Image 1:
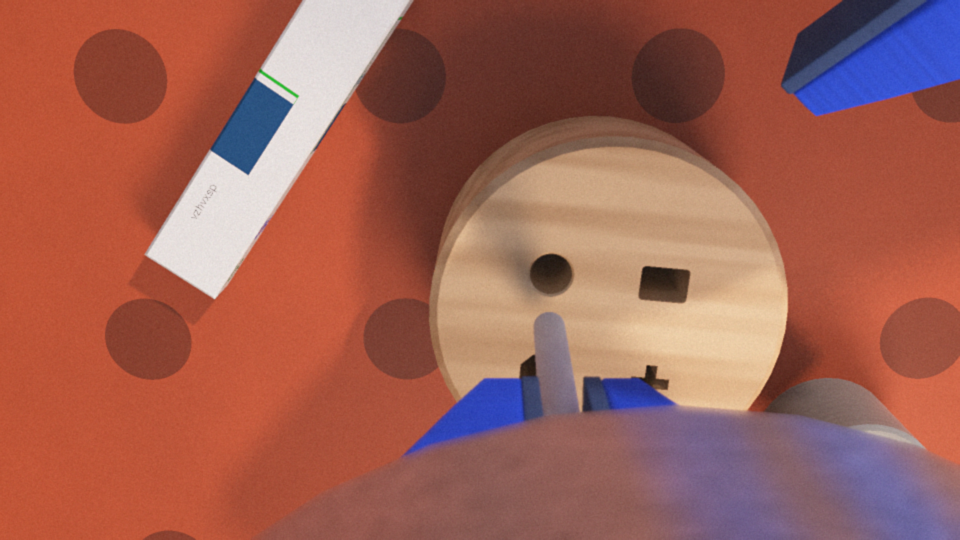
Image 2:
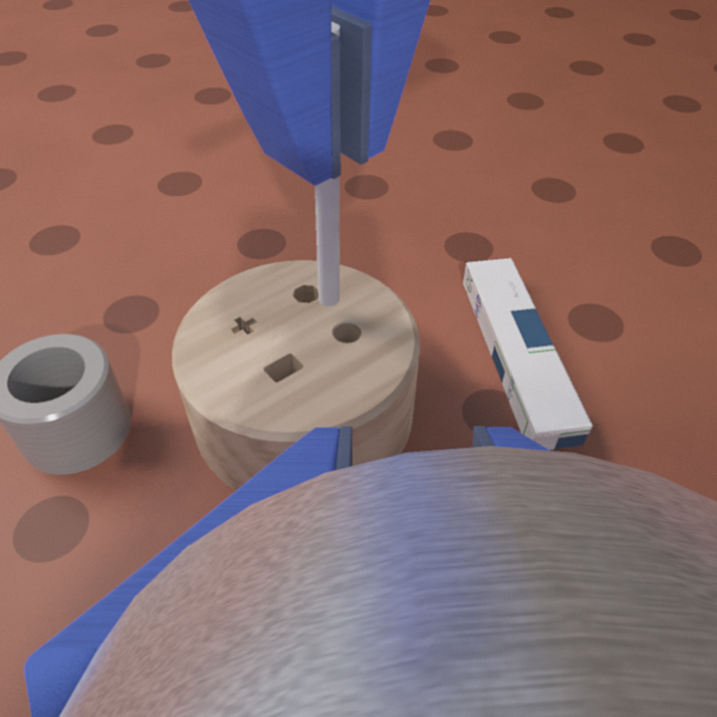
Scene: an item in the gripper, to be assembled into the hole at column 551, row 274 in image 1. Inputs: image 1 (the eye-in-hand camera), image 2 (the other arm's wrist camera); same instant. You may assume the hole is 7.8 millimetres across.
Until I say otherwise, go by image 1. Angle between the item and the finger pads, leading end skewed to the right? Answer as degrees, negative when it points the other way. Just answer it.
+1
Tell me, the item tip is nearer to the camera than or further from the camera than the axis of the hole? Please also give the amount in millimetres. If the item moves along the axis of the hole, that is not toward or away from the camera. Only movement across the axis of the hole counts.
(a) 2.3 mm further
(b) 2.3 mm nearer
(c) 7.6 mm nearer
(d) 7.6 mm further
d
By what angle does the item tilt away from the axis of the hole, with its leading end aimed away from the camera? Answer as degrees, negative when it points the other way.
+1
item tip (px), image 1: (549, 326)
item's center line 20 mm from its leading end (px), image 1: (554, 367)
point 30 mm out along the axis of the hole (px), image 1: (562, 328)
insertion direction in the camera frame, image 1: [0.00, -0.27, 0.96]
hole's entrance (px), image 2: (347, 332)
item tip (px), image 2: (329, 299)
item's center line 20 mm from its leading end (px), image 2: (328, 240)
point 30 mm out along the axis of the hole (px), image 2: (346, 244)
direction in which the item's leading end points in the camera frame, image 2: [-0.03, 0.68, 0.73]
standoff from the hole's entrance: 6.5 mm
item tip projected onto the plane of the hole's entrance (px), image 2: (329, 316)
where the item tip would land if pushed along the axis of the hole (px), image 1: (547, 315)
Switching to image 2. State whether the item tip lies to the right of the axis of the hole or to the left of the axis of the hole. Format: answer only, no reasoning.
left
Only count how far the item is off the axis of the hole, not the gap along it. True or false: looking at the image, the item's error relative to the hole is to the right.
False
